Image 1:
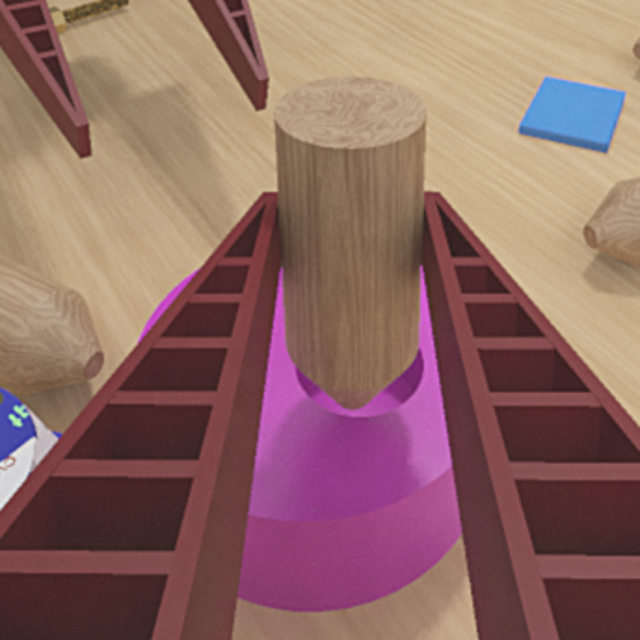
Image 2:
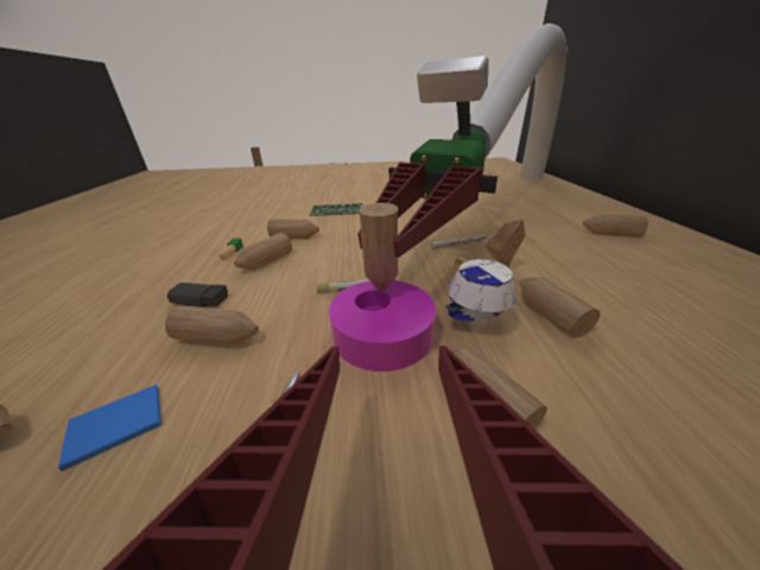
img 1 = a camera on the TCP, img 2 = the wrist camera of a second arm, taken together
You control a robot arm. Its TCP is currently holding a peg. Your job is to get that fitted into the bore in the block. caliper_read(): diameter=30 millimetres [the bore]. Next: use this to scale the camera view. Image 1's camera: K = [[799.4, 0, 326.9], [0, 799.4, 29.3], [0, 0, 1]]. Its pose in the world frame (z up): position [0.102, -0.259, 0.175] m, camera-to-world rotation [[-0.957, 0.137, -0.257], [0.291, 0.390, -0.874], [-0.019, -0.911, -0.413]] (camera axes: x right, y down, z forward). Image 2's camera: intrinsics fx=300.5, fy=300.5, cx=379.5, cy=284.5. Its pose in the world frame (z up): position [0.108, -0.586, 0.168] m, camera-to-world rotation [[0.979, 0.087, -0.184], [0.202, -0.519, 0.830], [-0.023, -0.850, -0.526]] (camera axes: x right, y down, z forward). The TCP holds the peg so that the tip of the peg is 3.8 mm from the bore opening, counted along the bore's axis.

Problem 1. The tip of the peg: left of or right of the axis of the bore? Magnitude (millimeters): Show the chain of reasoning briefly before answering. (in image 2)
Tip at (382, 289), bore at (372, 300)
Gap along the axis ≈ 3.8 mm
Pushed straight in, it lands at (382, 293)
Its miss has a component of 9.8 px right
Scale that way ≈ 1.2 px/mm
Offset = 9.8 / 1.2 = 8.2 mm
Answer: 8.2 mm right

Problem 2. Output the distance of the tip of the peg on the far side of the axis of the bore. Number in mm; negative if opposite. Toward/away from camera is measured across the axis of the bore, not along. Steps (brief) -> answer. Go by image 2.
Image 2: tip at (382, 289), bore at (372, 300)
Image 1: tip at (352, 396), bore at (359, 361)
Let g be the gap along the axis, d the offset away from image 2's camera, and s the offset to the right in image 2
s ≈ 8.2 mm
In image 2 it looks 8.9 mm out along the axis: 0.82 g + 0.57 d - 0.01 s = 8.9
In image 1 it looks -7.0 mm out along the axis: 0.68 g - 0.62 d - 0.39 s = -7.0
Solving: g = 3.8 mm, d = 10.3 mm
Answer: +10.3

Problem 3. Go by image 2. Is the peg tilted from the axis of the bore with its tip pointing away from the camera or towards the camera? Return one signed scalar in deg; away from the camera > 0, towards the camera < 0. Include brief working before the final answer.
If it were straight, the peg would be seen about 57° from end-on
It's seen about 55° from end-on
Its tail end leans 57 - 55 = 2° towards the camera, so its tip points away from the camera
Answer: +2
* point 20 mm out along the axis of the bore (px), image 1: (358, 294)
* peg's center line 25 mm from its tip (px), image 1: (351, 304)
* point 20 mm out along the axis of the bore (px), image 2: (371, 279)
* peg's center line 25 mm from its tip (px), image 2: (381, 263)
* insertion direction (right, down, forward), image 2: [0.02, 0.85, 0.53]
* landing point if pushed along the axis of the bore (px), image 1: (352, 409)
